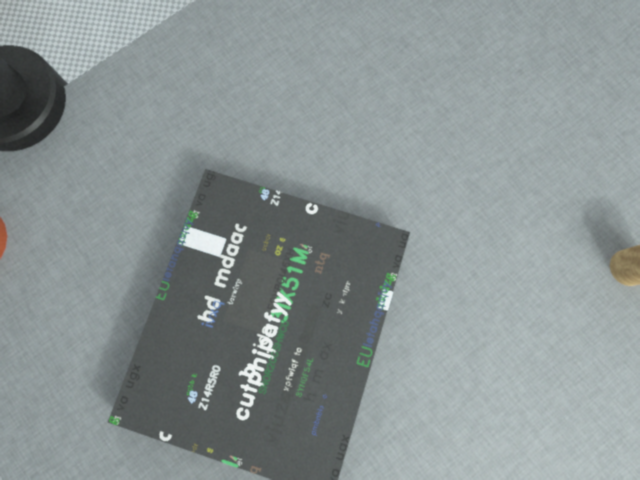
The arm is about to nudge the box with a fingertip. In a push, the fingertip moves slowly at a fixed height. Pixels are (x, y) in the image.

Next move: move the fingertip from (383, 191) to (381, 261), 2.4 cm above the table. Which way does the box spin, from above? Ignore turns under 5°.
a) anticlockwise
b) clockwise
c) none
b
